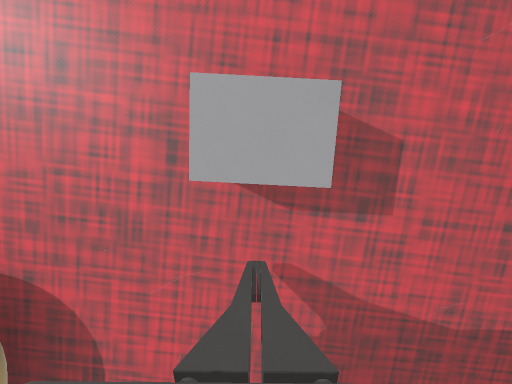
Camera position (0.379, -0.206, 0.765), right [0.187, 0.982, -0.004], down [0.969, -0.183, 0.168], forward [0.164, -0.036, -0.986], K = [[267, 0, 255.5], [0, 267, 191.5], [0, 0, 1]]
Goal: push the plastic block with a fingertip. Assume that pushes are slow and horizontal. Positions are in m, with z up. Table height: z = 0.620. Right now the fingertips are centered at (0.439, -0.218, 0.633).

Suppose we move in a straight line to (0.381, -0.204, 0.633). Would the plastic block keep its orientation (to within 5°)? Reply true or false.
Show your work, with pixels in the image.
The push goes from (256, 264) to (262, 148).
In the image, it goes mostly up.
The center of mass is at (261, 134).
The push's line passes through the center of mass.
Pushing up, through the center of mass, slides it with almost no turn.
Answer: true
